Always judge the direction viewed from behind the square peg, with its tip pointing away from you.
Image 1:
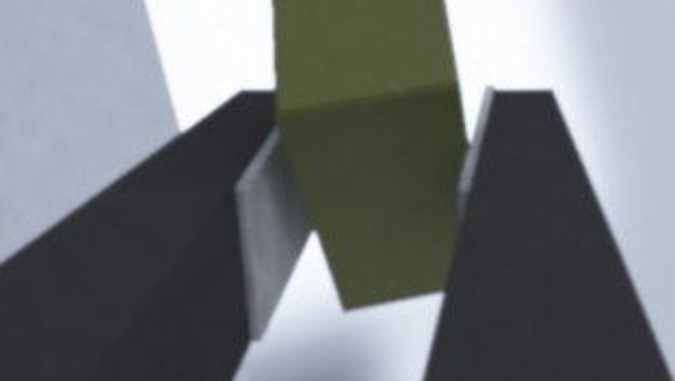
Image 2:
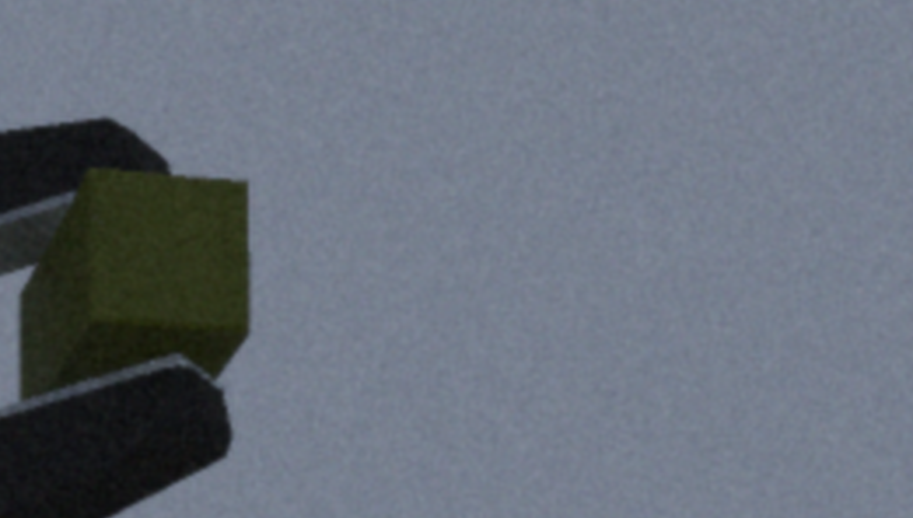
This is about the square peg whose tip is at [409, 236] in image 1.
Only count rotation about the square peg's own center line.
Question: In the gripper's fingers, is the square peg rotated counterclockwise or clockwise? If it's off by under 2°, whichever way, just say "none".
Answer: Counterclockwise
